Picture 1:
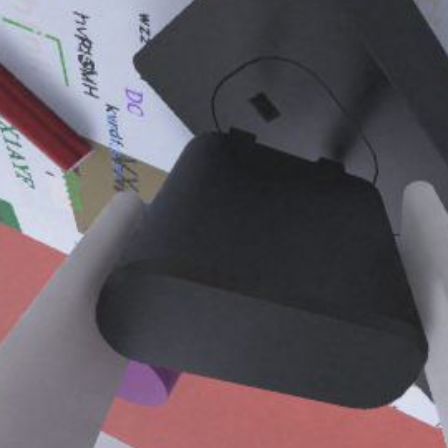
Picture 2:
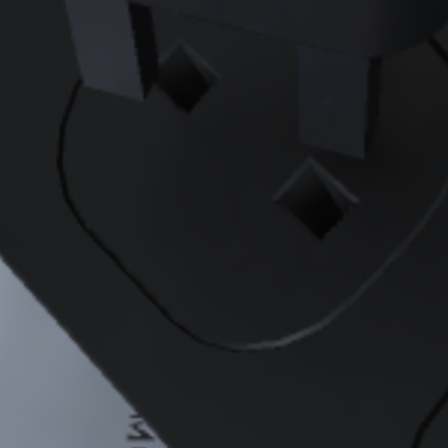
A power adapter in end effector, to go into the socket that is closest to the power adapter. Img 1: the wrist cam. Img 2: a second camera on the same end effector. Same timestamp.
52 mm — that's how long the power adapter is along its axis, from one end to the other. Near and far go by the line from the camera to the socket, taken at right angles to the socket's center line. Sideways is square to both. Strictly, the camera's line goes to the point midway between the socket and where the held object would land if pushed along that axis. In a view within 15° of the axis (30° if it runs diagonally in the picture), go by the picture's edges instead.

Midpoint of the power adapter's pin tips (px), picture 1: (286, 151)
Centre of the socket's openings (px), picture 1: (292, 141)
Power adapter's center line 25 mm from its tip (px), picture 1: (280, 215)
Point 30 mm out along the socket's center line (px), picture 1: (231, 233)
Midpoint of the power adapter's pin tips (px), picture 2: (229, 110)
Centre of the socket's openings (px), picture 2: (246, 135)
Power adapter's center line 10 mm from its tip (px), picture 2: (220, 15)
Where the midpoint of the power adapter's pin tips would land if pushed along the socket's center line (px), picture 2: (247, 135)
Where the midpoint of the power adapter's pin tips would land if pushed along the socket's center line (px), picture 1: (292, 141)
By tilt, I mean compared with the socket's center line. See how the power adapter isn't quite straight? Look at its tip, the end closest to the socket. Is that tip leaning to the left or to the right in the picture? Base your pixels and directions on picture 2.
Left
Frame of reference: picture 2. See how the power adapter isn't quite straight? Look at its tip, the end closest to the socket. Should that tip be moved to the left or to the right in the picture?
Right
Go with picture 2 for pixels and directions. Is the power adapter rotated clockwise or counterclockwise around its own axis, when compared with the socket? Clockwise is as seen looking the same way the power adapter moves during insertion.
Counterclockwise
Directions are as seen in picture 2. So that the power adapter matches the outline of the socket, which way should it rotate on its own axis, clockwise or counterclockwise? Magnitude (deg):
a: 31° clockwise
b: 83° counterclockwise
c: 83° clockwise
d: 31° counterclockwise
a
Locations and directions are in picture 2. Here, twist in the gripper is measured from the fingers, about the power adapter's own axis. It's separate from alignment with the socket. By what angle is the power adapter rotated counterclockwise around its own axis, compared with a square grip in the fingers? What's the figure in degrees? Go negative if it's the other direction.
-23
